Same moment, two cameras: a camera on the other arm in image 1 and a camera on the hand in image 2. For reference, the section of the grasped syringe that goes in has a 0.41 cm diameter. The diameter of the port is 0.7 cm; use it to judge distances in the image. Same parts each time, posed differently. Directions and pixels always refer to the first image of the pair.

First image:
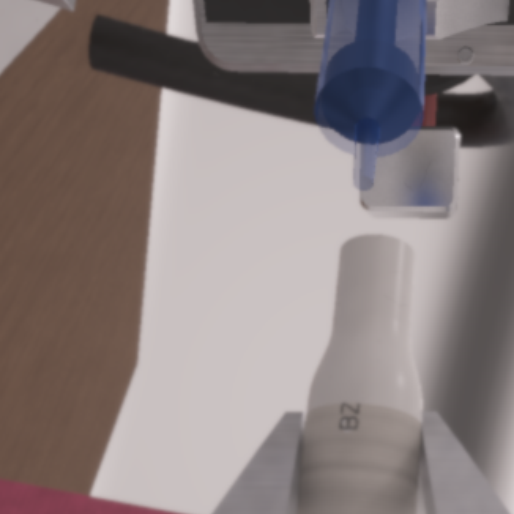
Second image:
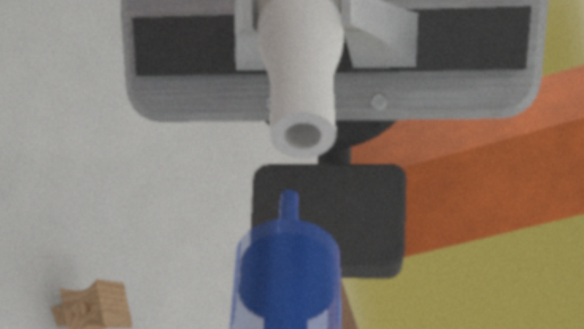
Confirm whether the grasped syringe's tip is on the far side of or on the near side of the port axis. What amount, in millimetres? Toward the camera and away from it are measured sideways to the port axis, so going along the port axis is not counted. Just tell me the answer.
Near side, 5.7 mm

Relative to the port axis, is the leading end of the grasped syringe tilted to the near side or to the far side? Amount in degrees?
Near side, 10.2°

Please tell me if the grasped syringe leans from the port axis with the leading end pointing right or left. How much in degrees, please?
Right, 0.6°
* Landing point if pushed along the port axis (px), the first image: (358, 233)

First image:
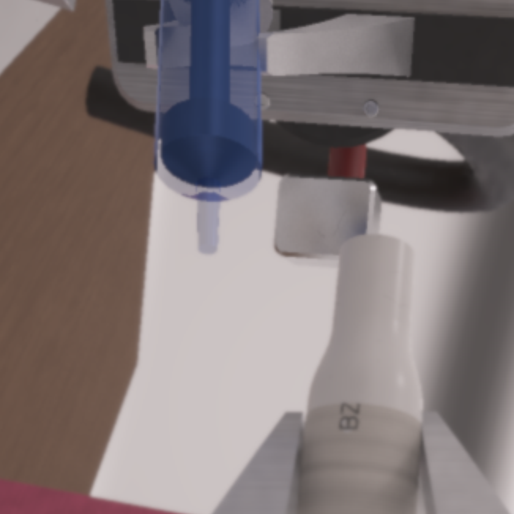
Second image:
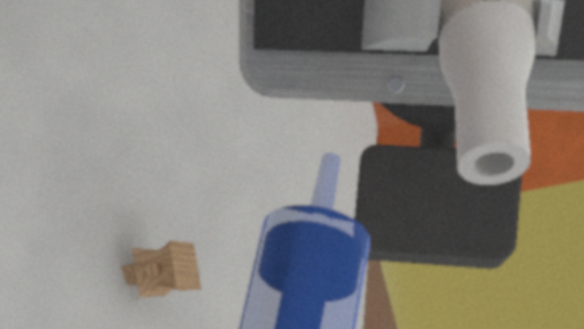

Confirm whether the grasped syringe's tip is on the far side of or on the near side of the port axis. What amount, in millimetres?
Far side, 7.1 mm

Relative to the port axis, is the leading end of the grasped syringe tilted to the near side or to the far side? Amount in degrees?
Near side, 1.8°

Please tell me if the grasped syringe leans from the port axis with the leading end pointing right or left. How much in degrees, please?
Right, 7.6°
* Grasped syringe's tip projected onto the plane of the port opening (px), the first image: (207, 251)

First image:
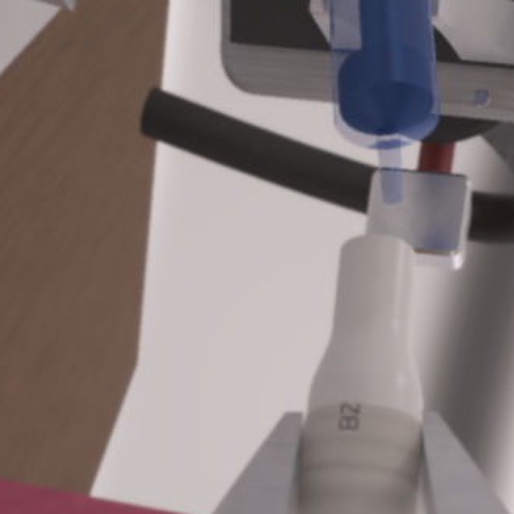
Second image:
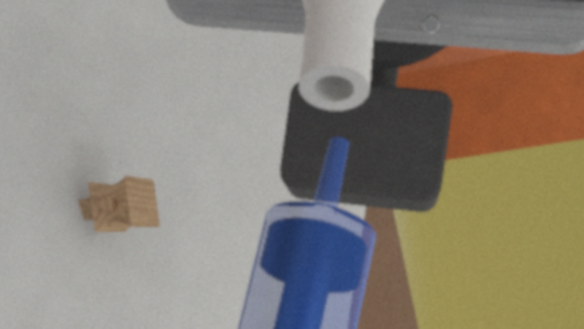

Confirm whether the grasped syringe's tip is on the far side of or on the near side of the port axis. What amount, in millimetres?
Far side, 0.3 mm

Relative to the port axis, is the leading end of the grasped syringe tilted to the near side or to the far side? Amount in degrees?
Far side, 3.2°

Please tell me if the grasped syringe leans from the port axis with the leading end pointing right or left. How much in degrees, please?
Right, 7.6°
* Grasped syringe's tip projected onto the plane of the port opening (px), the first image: (388, 256)

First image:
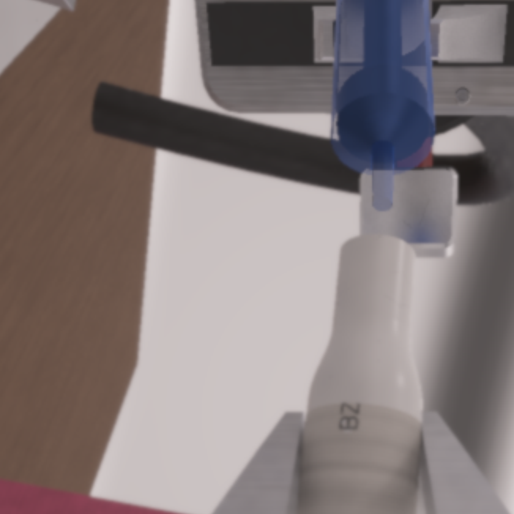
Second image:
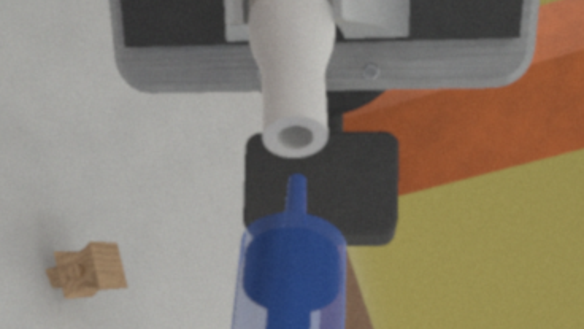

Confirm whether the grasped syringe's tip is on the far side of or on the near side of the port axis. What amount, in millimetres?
Near side, 0.1 mm

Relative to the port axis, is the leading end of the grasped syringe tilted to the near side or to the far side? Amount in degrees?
Near side, 9.7°

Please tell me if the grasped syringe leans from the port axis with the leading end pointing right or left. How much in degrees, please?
Right, 3.6°
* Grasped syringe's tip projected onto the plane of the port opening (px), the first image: (378, 254)

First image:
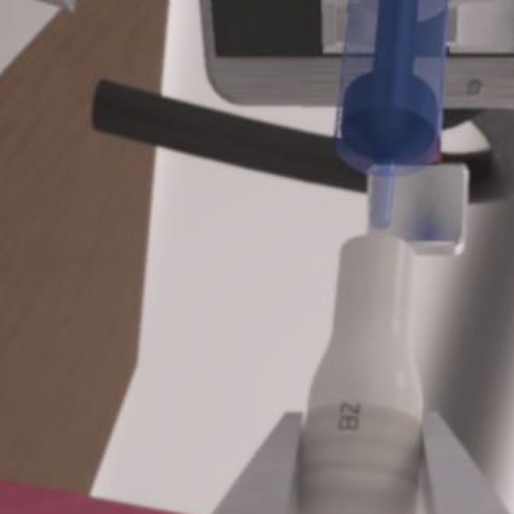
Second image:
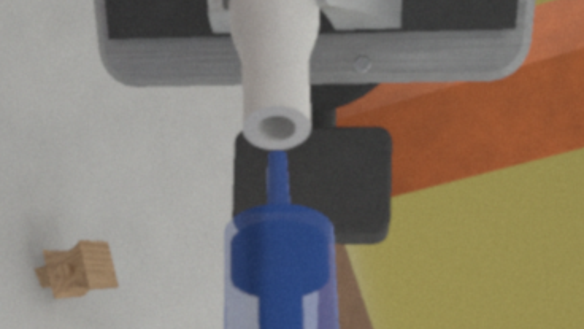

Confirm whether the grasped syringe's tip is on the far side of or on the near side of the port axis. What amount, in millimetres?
0.0 mm

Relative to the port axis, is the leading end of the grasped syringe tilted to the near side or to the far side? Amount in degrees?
0.0°

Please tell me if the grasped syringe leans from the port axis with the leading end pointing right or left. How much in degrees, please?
0.0°
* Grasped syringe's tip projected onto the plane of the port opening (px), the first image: (377, 254)
